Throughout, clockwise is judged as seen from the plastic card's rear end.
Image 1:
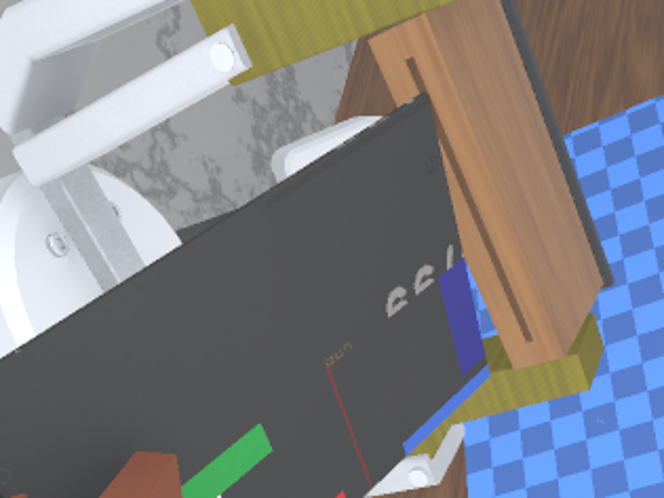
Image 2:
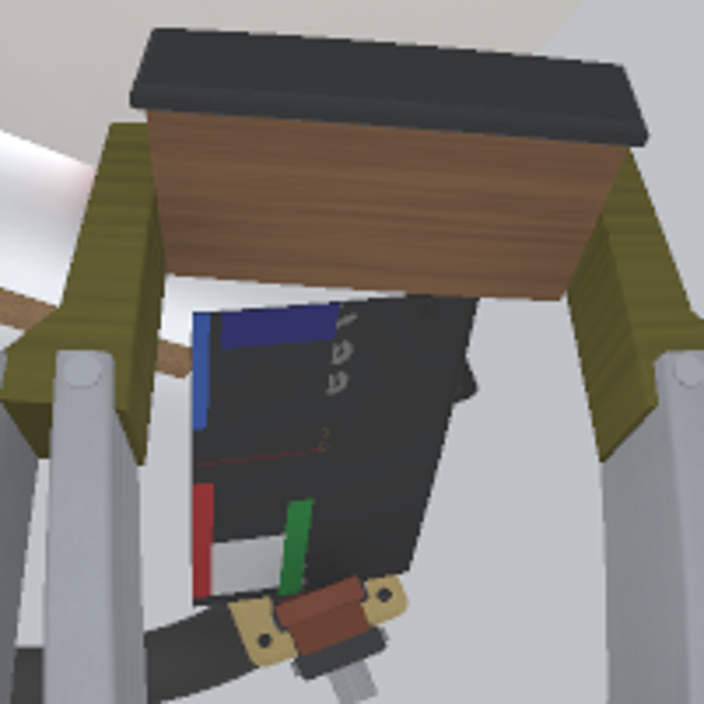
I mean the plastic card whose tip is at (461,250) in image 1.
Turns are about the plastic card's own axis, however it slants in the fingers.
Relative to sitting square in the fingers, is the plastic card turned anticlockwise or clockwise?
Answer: anticlockwise
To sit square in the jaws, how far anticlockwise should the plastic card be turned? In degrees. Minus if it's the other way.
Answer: -14.4
